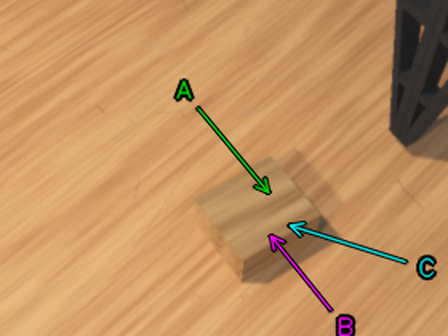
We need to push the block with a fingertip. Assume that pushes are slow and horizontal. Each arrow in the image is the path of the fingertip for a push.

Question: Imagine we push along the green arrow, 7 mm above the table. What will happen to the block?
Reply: It slides, and turns clockwise by about 25° (seen from above).
